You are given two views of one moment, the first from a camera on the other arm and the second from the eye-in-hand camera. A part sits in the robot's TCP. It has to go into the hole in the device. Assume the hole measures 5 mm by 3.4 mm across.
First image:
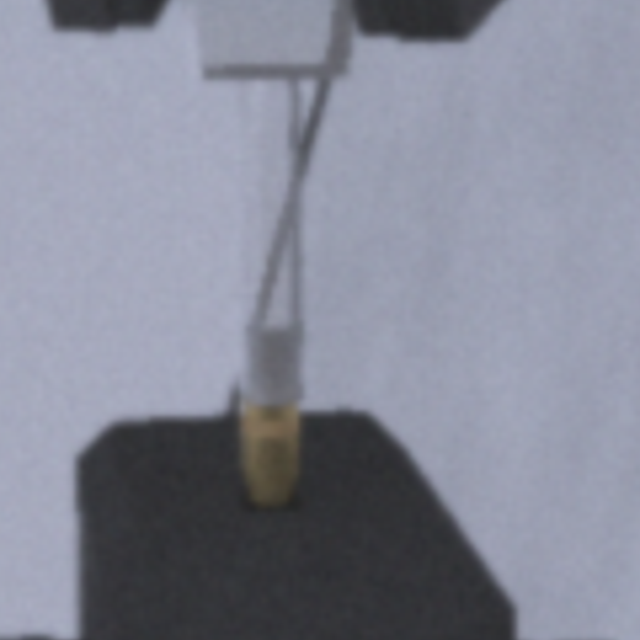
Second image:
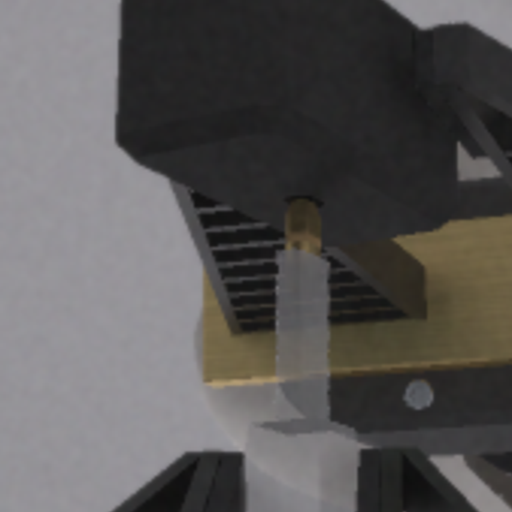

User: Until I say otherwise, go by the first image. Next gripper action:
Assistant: It's lined up and straight, so guide it straight in.
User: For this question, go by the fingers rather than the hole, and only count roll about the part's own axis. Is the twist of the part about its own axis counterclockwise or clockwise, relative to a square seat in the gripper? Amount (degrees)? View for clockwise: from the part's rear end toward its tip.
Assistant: Can't tell exactly from this view: probably between 9 deg counterclockwise and 40 deg counterclockwise. I'd look again from closer, or from another side.
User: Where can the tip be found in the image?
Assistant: (270, 497)
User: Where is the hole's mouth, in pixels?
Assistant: (271, 500)
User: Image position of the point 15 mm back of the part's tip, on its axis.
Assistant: (268, 221)
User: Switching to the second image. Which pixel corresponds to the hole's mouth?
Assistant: (304, 202)
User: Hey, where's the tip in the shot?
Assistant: (303, 203)
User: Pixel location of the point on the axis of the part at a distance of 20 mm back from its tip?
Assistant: (302, 396)
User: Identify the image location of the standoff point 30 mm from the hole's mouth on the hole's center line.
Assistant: (304, 498)
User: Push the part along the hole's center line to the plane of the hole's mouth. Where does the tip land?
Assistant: (303, 201)
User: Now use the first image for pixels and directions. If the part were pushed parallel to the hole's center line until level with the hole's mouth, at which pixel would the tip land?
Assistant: (270, 500)
